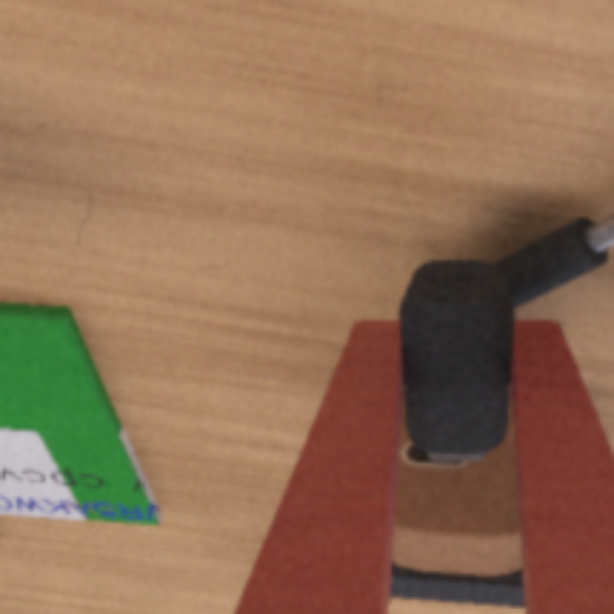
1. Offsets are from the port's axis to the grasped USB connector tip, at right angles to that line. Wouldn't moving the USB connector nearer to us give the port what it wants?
No
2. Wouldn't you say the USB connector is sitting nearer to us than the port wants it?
Yes
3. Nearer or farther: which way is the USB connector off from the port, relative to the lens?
Nearer
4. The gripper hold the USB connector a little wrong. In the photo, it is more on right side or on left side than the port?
Right side
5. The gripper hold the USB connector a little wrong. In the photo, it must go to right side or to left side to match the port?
Left side
